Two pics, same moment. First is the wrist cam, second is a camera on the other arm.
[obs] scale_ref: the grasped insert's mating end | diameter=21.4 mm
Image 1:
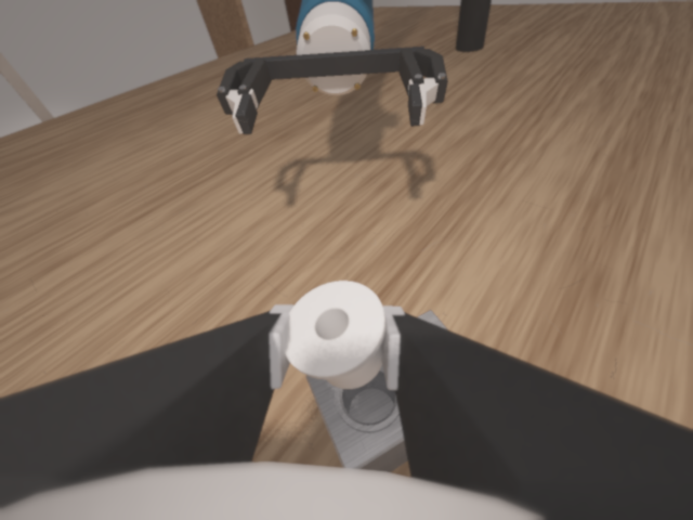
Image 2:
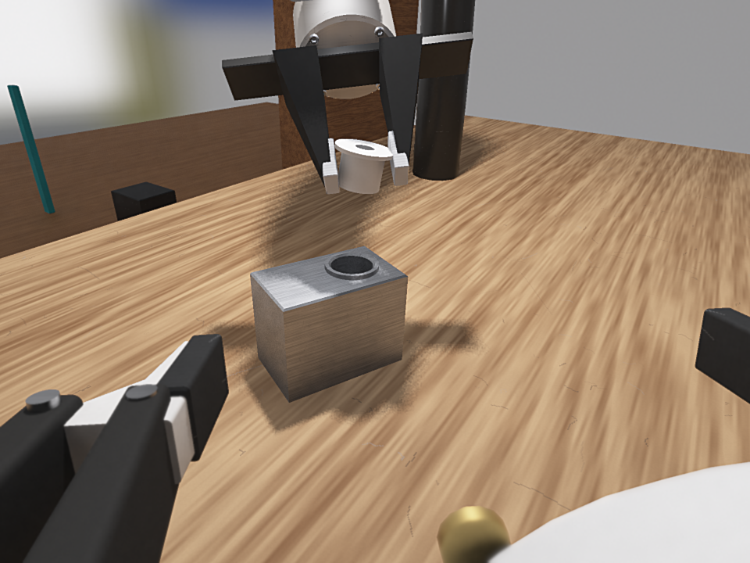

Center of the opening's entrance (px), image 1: [368, 393]
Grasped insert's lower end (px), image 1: [351, 354]
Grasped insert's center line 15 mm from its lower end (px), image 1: [336, 331]
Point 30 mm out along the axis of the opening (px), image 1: [362, 363]
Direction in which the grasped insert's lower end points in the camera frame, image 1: [0.27, 0.65, 0.71]
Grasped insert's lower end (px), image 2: [357, 186]
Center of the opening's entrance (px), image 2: [351, 263]
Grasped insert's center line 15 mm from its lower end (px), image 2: [363, 156]
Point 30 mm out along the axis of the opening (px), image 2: [352, 210]
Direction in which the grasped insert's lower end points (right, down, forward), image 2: [-0.19, 0.87, 0.46]
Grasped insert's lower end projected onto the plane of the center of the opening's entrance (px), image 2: [356, 261]
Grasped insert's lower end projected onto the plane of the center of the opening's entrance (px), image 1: [362, 398]
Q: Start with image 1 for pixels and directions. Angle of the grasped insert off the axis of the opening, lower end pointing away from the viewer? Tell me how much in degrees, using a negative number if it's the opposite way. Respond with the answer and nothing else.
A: -2
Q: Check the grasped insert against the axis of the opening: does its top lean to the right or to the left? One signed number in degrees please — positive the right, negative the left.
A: -9
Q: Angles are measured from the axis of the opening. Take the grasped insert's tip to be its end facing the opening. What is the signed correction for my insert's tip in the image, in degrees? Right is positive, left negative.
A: -9°
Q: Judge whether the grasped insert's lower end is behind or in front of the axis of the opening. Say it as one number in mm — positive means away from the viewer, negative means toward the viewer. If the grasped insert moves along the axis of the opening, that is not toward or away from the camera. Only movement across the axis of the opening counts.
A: -1.6
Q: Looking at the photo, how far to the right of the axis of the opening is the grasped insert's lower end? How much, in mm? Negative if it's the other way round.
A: -3.1
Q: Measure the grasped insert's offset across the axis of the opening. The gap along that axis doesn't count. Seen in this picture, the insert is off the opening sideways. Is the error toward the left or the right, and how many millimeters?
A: Toward the left, 3.1 mm
